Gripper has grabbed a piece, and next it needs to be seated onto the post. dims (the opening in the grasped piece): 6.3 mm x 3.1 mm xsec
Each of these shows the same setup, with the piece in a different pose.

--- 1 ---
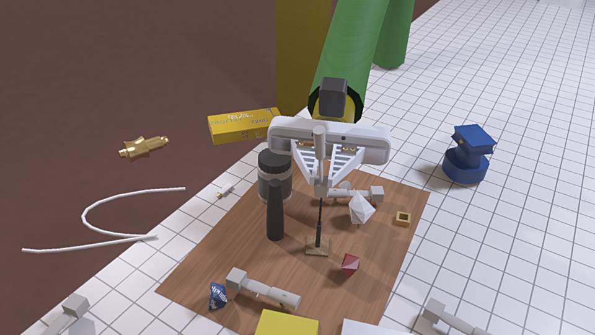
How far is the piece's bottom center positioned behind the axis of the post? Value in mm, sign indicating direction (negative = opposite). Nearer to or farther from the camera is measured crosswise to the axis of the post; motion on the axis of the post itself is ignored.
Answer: -1.3

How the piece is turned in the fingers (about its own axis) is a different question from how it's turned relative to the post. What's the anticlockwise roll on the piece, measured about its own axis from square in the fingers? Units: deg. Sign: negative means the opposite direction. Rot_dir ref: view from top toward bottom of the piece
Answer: 0

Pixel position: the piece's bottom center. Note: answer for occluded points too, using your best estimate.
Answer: [321, 192]

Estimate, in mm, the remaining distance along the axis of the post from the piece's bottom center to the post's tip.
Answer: 9.3 mm

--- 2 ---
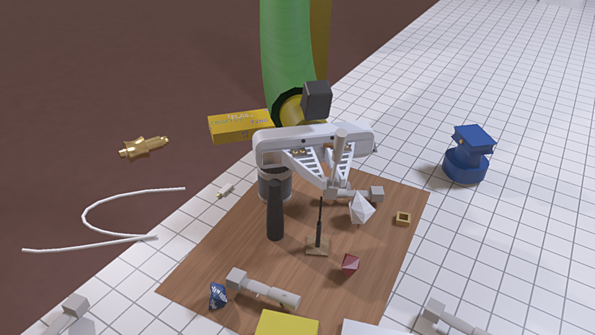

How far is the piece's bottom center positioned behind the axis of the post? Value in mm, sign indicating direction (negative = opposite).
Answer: -0.2

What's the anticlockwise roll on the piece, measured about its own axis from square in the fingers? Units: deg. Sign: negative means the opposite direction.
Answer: -17

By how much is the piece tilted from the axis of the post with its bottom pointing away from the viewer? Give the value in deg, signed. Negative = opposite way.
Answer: 0

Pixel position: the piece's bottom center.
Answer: [329, 194]

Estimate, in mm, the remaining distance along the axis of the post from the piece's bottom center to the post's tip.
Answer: 6.9 mm

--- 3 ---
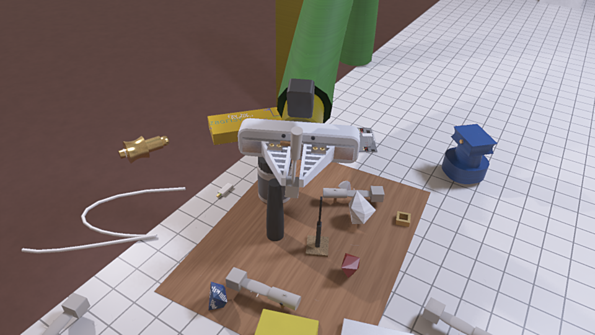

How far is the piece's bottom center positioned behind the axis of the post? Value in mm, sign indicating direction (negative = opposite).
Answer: 2.3

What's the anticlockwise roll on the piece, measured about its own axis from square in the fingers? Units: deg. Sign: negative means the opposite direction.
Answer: 1

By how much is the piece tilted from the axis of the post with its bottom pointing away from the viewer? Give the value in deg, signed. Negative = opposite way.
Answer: -1

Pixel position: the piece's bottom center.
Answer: [292, 192]

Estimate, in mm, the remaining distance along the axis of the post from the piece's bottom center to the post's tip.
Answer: 3.2 mm

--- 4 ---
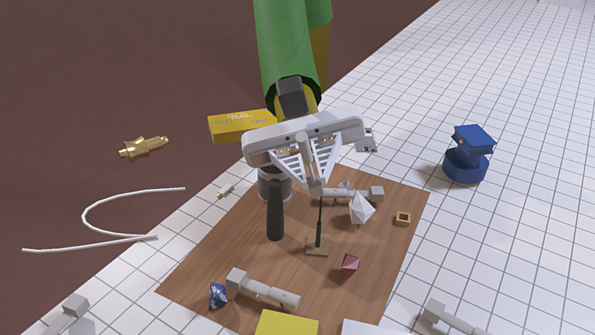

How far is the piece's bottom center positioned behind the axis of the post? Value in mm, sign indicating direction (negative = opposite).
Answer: 0.9

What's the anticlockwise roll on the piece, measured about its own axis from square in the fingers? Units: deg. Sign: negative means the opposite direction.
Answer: 0

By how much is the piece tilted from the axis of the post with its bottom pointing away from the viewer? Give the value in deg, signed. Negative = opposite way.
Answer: 8

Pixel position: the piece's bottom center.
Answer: [316, 191]

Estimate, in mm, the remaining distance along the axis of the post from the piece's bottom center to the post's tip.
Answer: 8.4 mm

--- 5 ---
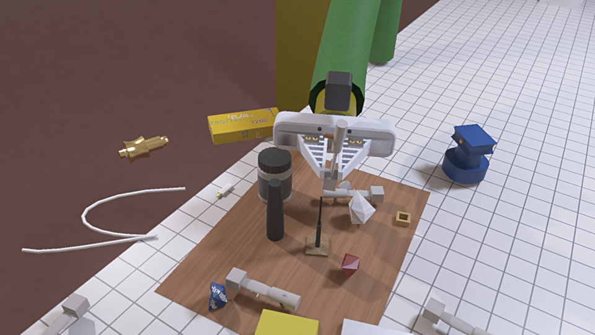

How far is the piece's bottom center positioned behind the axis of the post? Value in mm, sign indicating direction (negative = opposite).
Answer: 7.3

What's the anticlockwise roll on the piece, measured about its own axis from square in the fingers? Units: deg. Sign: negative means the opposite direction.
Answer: 0

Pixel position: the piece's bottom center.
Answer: [328, 185]

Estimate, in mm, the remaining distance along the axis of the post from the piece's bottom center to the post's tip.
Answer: 12.6 mm

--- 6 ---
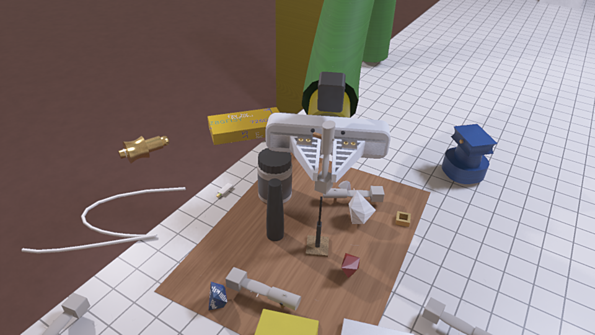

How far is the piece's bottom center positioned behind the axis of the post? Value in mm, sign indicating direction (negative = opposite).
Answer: 0.0

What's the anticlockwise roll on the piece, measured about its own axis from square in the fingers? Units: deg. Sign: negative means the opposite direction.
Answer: -25

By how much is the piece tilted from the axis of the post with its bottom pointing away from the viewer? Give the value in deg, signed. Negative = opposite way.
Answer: 0

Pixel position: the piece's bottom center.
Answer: [323, 188]

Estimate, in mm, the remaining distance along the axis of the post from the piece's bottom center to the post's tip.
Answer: 14.5 mm
